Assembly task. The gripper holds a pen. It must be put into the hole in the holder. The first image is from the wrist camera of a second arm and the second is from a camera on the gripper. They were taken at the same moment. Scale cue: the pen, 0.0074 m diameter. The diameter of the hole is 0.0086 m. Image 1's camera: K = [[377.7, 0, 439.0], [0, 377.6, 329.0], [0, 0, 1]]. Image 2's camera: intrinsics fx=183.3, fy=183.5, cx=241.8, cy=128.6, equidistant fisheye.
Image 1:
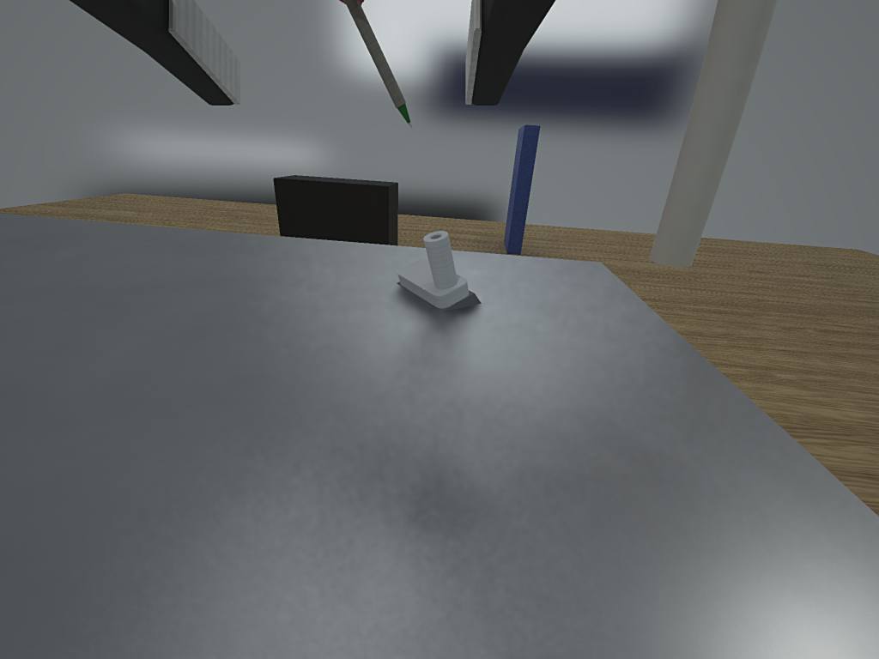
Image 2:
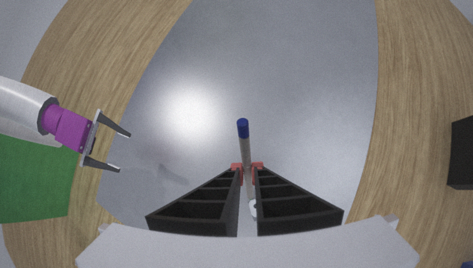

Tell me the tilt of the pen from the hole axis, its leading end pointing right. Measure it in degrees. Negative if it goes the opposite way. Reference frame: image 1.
+14.4
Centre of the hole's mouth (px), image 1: (435, 236)
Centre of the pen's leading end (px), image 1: (411, 128)
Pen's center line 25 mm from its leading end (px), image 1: (393, 88)
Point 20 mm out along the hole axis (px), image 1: (430, 211)
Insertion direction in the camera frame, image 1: [0.20, 0.79, 0.57]
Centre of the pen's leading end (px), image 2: (250, 200)
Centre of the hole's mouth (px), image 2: (256, 206)
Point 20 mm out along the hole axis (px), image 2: (255, 204)
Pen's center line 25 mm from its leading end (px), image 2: (249, 192)
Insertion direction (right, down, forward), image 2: [0.16, 0.48, 0.86]
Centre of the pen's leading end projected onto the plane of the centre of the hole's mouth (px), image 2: (256, 206)
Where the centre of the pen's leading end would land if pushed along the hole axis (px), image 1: (435, 236)
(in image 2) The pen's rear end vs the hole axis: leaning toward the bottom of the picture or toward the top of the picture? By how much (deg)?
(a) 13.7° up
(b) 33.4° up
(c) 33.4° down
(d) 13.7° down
a
